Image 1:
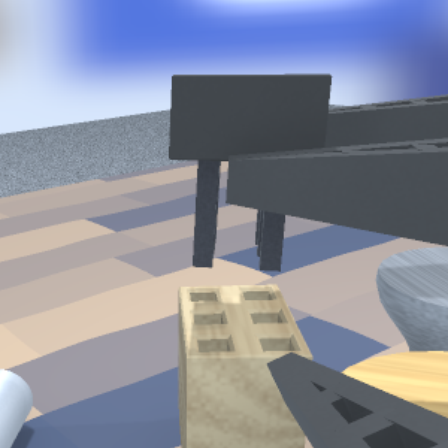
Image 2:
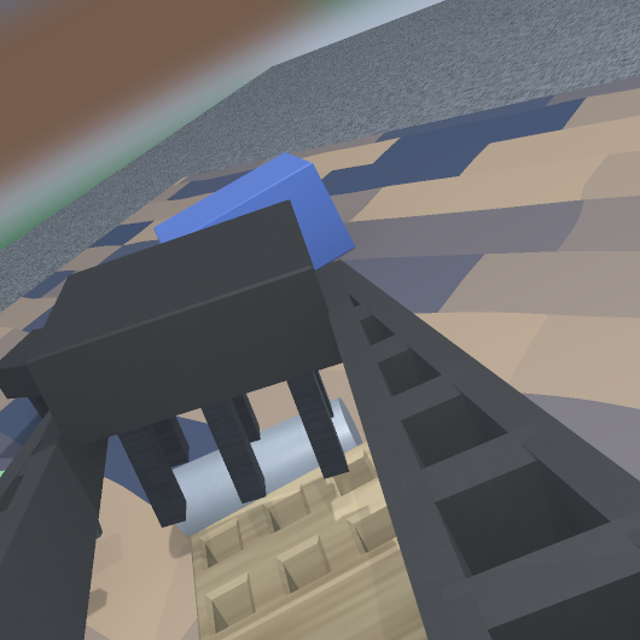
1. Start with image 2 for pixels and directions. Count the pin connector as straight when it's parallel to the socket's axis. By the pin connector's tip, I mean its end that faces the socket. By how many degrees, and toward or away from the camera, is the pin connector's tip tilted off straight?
4.3 degrees, away from the camera.

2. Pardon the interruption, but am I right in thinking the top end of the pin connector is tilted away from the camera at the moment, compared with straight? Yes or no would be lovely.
No

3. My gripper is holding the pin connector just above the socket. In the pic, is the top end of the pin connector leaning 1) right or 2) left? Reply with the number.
1

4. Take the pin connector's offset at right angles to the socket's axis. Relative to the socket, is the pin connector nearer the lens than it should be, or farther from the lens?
Farther

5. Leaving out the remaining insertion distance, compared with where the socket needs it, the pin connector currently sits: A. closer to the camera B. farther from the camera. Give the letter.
B

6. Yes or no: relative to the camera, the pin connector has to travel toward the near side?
Yes

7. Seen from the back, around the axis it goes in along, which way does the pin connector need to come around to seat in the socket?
Counterclockwise

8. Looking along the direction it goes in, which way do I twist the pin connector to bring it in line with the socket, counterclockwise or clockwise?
Twist it 7.2° counterclockwise.

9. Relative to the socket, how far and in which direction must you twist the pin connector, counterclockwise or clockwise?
Twist it 7.2° counterclockwise.
